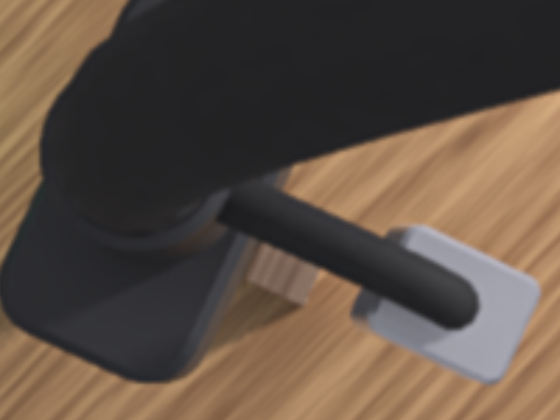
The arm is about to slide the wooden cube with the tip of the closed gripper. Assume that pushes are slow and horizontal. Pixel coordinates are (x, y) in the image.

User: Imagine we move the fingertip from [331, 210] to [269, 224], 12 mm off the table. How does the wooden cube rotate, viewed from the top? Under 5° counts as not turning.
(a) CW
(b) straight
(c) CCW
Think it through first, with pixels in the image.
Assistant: In the image, it goes mostly left.
The center of mass is at [288, 264].
The push's line passes above the center of mass.
Pushing left, above the center of mass, turns it counterclockwise.
Answer: c
